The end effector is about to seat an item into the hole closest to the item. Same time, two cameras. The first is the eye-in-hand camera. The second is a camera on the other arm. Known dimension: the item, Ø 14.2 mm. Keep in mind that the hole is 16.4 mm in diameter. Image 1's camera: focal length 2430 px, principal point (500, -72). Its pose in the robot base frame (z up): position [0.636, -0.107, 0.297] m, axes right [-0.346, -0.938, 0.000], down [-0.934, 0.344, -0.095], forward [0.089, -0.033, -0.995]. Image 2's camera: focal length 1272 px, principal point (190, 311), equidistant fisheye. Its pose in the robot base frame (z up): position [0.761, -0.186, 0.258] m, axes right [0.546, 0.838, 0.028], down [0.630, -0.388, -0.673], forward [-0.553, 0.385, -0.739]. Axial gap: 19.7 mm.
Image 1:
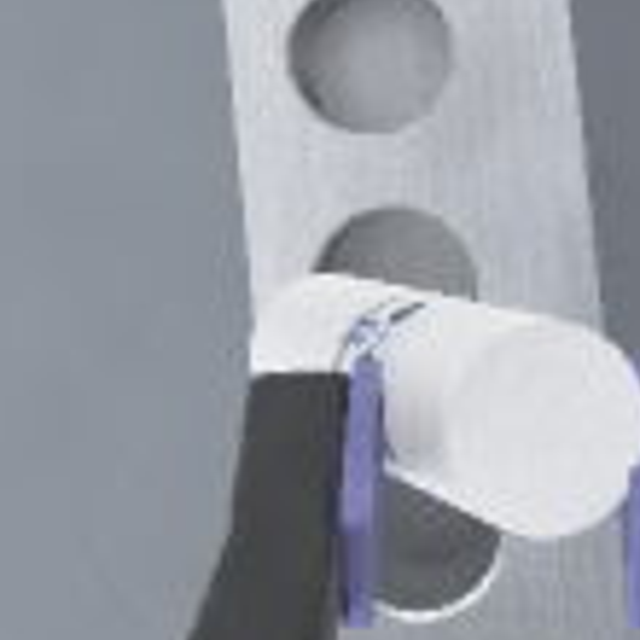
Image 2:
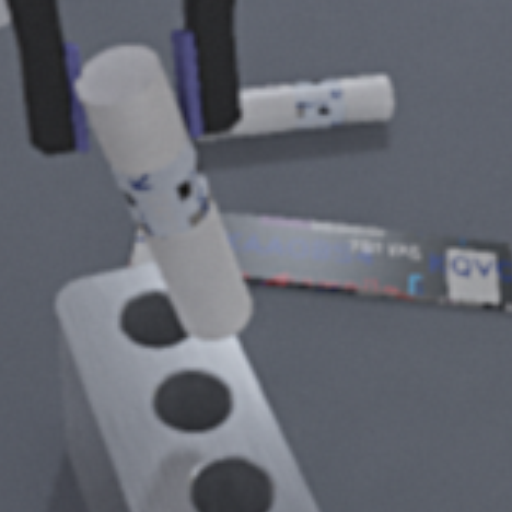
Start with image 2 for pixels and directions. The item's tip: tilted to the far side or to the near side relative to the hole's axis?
Far side
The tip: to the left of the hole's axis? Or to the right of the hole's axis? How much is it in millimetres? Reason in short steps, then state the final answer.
Tip at (217, 315), hole at (192, 399)
Gap along the axis ≈ 19.7 mm
Pushed straight in, it lands at (213, 378)
Its miss has a component of 19.7 px right
Scale that way ≈ 4.83 px/mm
Offset = 19.7 / 4.83 = 4.1 mm
Final answer: Right, 4.1 mm
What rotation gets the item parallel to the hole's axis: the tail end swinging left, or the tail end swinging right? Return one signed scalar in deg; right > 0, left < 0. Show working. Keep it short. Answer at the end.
Tip at (217, 315)
50 mm back along its center line: (143, 137)
If it were straight, that would be at (230, 117)
The difference has a component of 85.5 px left
At about 5.92 px/mm, that's 85.5 / 5.92 = 14.4 mm
Its tail end leans asin(14.4 / 50) = 17° that way, so its tip points right
Final answer: 17
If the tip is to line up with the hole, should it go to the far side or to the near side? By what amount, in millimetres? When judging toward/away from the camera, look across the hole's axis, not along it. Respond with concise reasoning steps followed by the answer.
Tip at (217, 315), hole at (192, 399)
Gap along the axis ≈ 19.7 mm
Pushed straight in, it lands at (213, 378)
Its miss has a component of 22.4 px to the far side
Scale that way ≈ 3.76 px/mm
Offset = 22.4 / 3.76 = 6.0 mm
Final answer: Near side, 6.0 mm
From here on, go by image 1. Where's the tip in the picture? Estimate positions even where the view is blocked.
(324, 351)
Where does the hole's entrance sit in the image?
(394, 288)
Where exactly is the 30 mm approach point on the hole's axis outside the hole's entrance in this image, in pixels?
(379, 306)
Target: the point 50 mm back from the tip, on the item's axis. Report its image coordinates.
(483, 406)
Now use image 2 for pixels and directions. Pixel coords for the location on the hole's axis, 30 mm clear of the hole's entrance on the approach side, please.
(197, 300)
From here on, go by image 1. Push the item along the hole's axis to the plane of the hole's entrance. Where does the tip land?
(338, 335)
